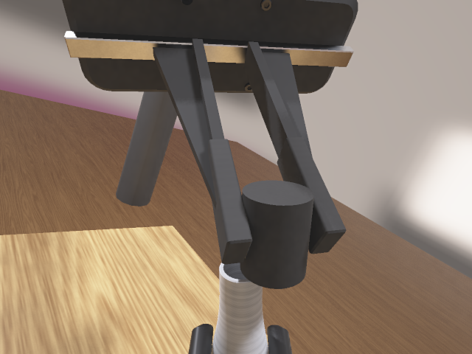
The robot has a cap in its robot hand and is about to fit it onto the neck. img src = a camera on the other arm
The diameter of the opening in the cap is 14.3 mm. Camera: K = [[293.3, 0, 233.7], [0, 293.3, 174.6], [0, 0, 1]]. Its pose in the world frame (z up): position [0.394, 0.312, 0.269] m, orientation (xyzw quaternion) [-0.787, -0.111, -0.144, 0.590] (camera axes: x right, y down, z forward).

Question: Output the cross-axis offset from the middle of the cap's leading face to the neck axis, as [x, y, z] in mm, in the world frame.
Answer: [-8.4, 0.7, -3.1]

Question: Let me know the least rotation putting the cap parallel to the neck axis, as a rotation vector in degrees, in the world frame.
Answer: [2, -1, 1]

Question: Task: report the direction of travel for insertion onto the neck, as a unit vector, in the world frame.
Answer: [0.35, 0.05, -0.93]

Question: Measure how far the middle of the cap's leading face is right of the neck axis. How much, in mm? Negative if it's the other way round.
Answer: 9

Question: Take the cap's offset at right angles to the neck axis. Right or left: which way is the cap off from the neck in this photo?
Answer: It's off to the right.

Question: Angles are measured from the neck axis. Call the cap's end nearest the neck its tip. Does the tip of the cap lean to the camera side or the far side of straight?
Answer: It leans to the camera side, by 2°.

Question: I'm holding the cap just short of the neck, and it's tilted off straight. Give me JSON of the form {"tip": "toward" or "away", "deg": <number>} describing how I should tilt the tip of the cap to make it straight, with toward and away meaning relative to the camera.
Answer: {"tip": "away", "deg": 2}
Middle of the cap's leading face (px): (272, 268)
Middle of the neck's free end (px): (241, 267)
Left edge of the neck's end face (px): (219, 266)
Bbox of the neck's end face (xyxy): [219, 254, 263, 282]
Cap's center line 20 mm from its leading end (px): (276, 203)
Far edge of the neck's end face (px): (242, 254)
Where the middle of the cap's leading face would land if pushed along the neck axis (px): (272, 269)
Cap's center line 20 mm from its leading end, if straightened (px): (276, 204)
